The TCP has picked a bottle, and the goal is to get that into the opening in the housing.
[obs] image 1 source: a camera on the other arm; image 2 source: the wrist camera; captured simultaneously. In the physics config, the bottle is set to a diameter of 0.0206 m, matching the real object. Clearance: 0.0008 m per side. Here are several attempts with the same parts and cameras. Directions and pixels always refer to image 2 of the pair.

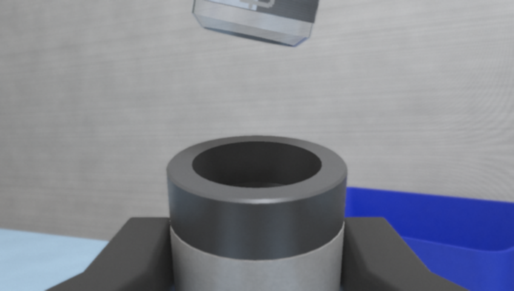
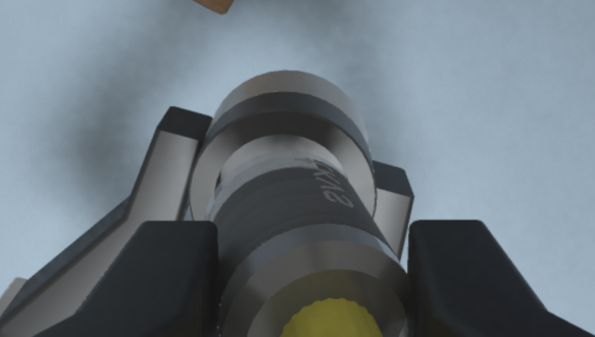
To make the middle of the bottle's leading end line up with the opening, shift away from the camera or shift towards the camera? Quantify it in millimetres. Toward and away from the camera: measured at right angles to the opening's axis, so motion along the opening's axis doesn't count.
away, 7 mm
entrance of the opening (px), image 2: (283, 198)
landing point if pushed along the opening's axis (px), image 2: (285, 160)
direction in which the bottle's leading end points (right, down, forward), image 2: [-0.24, -0.28, 0.93]
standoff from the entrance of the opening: 20 mm

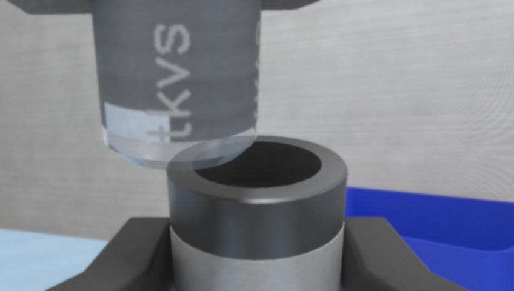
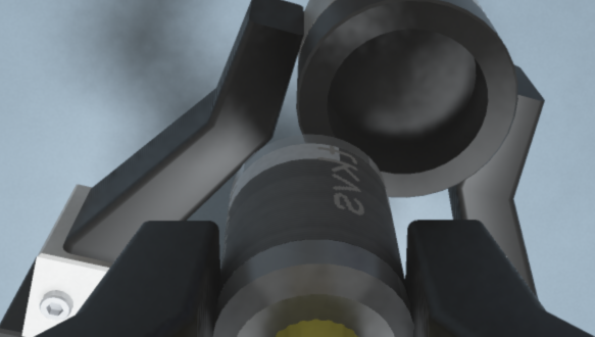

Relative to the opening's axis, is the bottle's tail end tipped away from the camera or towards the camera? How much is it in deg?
away, 2°

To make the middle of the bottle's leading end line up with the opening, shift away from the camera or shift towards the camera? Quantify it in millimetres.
towards, 8 mm
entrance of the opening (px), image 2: (407, 104)
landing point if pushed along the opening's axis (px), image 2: (308, 166)
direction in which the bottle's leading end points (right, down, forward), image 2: [-0.06, -0.45, 0.89]
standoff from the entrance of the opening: 7 mm

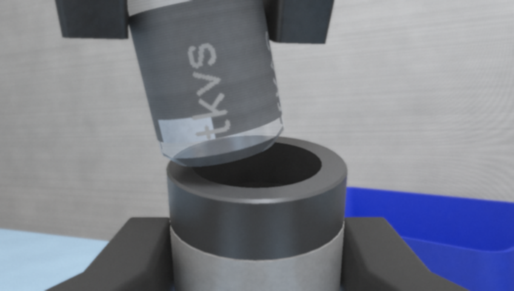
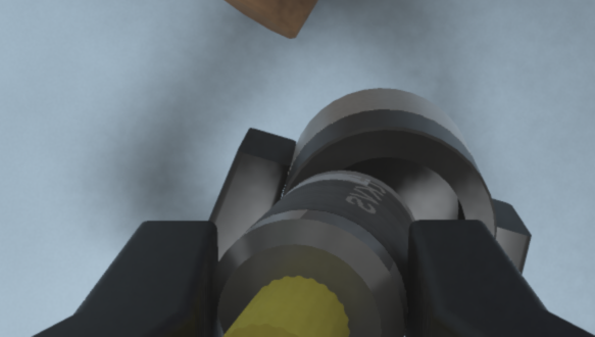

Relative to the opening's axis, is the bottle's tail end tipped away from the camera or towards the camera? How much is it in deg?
towards, 8°
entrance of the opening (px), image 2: (386, 233)
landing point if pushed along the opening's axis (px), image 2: (346, 234)
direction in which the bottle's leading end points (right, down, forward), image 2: [0.17, -0.09, 0.98]
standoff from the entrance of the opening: 3 mm
